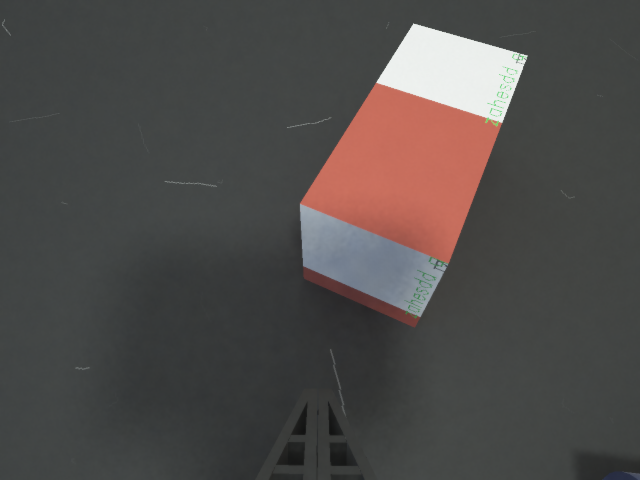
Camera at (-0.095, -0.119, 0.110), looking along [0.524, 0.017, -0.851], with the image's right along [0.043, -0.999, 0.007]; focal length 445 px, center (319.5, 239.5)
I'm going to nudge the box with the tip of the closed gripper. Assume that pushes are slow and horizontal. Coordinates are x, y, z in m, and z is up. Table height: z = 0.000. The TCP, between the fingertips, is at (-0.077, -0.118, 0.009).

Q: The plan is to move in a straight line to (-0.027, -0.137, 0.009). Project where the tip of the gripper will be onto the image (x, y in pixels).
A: (394, 226)

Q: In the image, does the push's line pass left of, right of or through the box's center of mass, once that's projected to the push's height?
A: Through it

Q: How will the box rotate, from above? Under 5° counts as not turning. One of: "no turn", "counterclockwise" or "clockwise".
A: no turn
